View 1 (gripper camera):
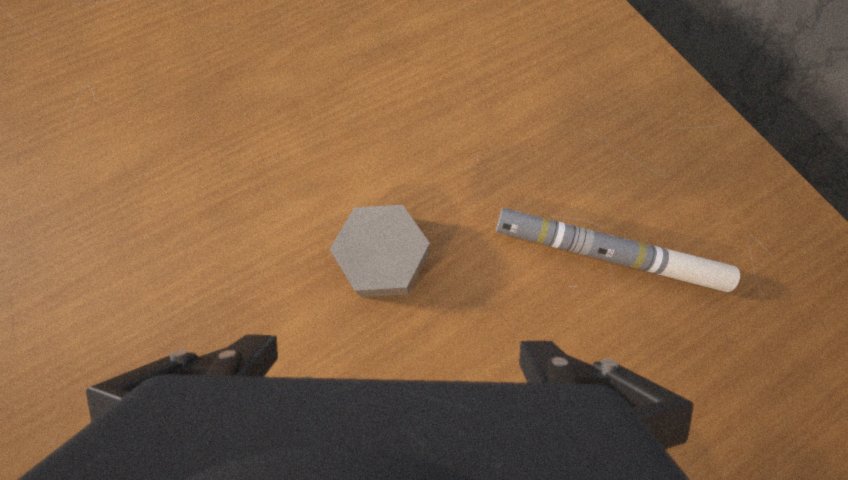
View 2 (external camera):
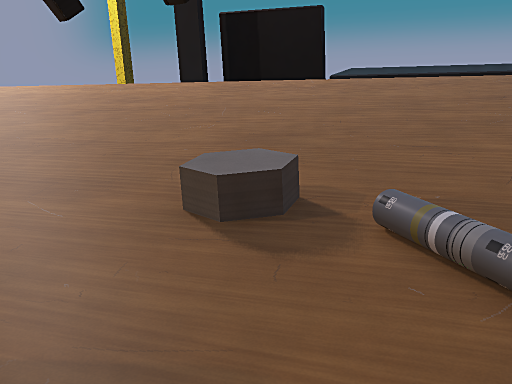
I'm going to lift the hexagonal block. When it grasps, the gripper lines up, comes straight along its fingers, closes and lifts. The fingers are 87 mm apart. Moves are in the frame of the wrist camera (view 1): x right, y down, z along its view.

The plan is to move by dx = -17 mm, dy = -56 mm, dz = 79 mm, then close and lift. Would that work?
No

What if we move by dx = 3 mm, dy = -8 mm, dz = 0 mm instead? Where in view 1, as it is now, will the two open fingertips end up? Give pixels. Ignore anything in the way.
[286, 323] and [528, 328]

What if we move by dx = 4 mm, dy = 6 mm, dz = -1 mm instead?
[288, 363] and [531, 369]
